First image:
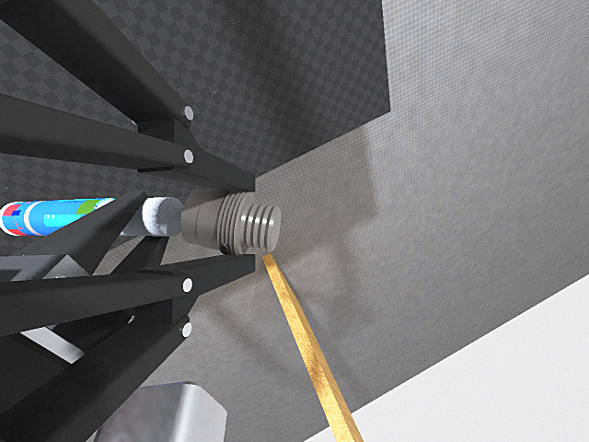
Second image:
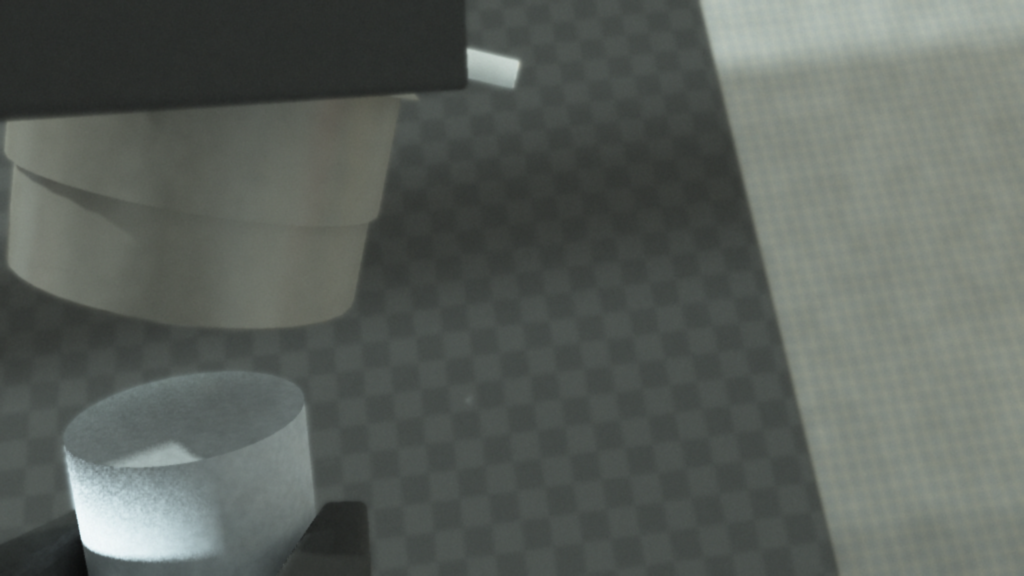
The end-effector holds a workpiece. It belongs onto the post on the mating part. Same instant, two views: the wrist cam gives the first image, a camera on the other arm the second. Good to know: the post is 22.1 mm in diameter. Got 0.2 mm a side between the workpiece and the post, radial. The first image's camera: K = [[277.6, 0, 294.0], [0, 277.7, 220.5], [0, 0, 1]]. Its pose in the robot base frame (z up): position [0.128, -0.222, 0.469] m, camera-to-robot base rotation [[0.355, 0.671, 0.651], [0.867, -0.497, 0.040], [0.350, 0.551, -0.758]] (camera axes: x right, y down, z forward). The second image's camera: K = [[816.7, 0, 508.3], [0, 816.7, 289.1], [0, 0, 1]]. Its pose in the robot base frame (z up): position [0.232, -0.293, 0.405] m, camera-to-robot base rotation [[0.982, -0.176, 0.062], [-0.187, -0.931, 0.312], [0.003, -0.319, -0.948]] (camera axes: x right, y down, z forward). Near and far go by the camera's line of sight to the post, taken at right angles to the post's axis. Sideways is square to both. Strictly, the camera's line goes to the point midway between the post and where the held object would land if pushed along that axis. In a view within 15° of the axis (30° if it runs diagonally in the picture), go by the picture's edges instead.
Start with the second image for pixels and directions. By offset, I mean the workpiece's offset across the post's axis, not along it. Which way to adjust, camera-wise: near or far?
Near.
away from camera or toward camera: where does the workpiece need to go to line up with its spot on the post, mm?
toward camera, 1 mm
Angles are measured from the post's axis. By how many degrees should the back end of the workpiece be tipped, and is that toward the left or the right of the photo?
14°, toward the left.
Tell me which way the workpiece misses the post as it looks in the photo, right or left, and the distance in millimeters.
Right, 2 millimeters
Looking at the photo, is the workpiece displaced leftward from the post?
No
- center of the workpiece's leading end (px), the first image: [195, 216]
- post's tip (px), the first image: [172, 216]
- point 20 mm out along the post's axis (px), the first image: [202, 216]
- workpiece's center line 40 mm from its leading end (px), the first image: [264, 227]
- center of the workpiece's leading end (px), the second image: [192, 275]
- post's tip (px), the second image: [189, 412]
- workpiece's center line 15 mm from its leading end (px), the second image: [215, 118]
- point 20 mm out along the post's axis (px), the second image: [160, 211]
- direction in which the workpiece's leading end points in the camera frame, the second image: [-0.23, 0.95, 0.22]
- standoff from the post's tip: 13 mm
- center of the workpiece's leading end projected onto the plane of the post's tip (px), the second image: [210, 405]
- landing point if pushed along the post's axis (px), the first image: [175, 216]
